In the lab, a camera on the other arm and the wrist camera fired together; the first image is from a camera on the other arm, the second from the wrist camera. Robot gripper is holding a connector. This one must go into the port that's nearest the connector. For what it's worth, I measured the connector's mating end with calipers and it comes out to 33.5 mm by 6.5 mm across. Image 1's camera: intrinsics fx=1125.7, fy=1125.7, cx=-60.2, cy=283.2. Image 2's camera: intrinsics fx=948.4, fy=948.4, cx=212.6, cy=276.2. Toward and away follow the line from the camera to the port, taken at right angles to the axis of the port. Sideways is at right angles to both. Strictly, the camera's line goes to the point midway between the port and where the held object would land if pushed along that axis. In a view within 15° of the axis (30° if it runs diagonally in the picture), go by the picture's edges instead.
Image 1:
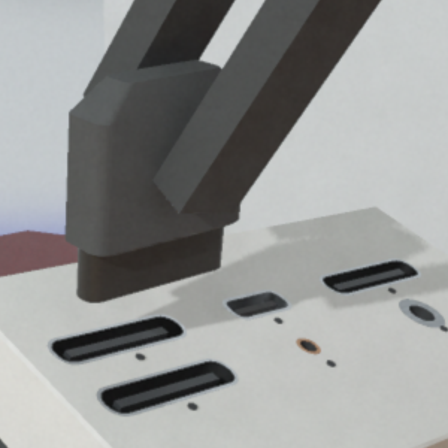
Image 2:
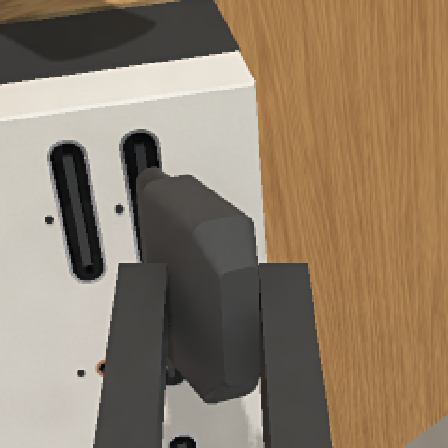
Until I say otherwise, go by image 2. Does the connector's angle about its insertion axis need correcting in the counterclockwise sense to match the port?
Yes.
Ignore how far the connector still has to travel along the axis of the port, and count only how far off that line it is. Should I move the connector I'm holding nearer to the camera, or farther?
I should move it nearer.
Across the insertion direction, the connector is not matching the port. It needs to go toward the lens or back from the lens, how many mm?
Toward the lens, 2.2 mm.
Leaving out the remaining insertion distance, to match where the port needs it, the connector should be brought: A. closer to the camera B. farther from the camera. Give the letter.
A
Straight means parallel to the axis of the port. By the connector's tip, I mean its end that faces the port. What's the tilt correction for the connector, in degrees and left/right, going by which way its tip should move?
16° right
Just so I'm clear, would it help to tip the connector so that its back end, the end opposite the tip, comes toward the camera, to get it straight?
No
